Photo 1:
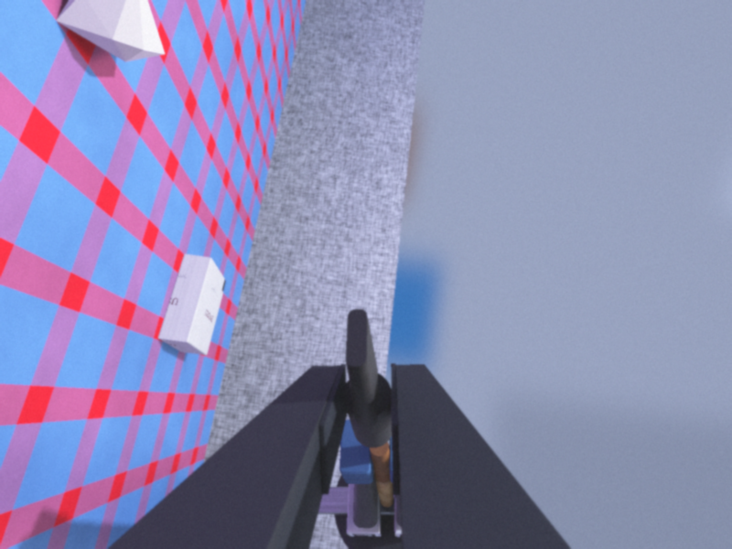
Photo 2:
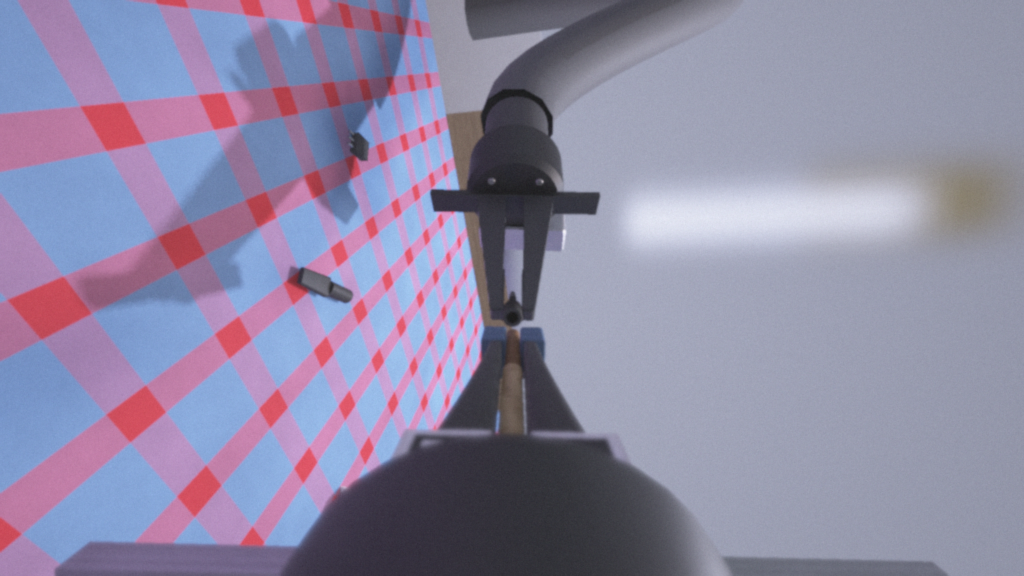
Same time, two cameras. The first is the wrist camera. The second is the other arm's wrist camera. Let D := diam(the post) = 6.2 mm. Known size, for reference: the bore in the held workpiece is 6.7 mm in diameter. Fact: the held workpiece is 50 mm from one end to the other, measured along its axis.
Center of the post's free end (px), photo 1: (379,445)
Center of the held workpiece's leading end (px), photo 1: (373,427)
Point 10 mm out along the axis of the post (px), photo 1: (377,437)
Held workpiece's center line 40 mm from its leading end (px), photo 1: (361,360)
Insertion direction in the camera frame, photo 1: [0.06, 0.59, 0.80]
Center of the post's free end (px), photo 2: (513,334)
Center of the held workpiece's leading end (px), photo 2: (512,317)
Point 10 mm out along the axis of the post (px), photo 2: (513,328)
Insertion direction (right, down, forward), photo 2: [-0.01, 0.19, -0.98]
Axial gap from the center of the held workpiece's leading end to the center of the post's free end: 25.5 mm
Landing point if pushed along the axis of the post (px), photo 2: (512,331)
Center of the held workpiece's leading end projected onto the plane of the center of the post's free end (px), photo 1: (377,451)
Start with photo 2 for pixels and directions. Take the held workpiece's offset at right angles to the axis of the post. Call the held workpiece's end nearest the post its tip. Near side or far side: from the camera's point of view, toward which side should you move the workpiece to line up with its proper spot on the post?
Far side
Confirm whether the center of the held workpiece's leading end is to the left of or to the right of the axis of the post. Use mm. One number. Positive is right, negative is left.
-0.6
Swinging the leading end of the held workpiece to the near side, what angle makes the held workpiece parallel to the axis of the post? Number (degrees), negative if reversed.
-0.9
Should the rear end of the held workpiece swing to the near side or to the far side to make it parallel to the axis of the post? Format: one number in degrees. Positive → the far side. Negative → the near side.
-0.9
